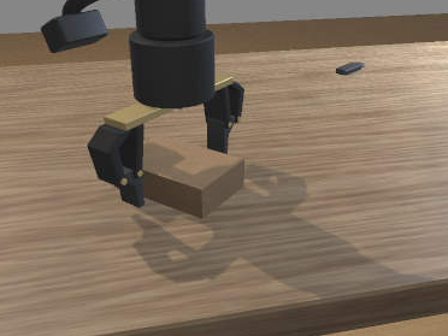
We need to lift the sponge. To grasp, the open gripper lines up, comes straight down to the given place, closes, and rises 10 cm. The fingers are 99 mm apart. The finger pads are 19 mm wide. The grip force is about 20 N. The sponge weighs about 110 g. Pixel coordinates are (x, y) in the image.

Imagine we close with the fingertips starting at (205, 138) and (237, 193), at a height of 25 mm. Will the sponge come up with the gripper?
No.
